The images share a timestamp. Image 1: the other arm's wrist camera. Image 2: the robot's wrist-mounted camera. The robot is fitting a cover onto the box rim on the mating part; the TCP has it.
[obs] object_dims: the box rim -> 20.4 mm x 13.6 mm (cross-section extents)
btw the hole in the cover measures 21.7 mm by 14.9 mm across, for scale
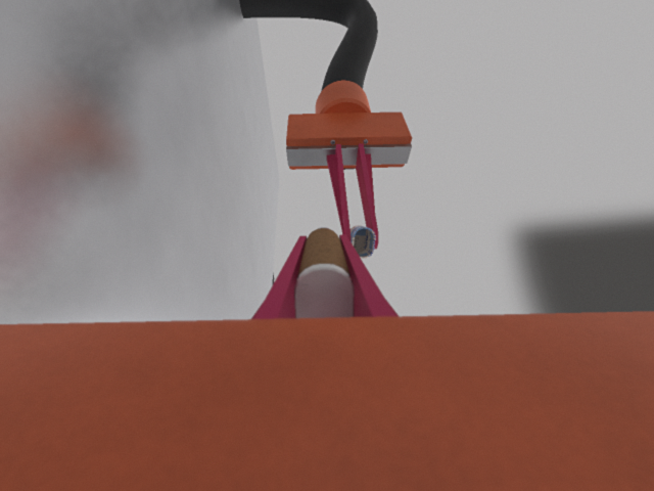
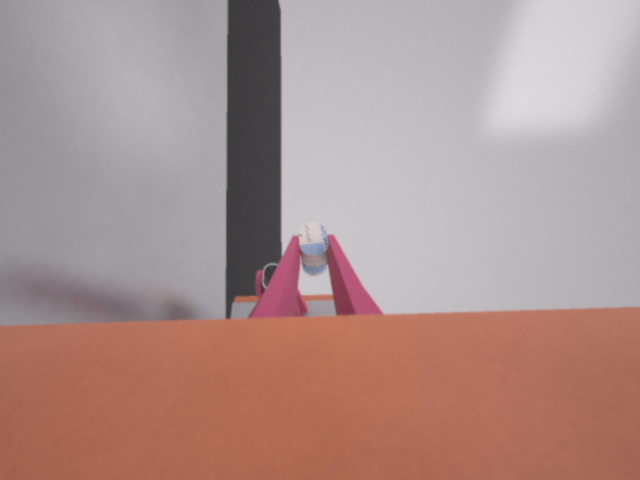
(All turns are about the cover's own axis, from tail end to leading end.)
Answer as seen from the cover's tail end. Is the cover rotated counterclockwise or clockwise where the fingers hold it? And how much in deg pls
6 degrees counterclockwise

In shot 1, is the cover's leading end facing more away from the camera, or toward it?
toward

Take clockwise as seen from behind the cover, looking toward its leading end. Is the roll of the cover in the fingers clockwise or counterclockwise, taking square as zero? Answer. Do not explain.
counterclockwise

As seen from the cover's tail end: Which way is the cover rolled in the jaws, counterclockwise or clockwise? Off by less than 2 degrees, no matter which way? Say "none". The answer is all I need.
counterclockwise
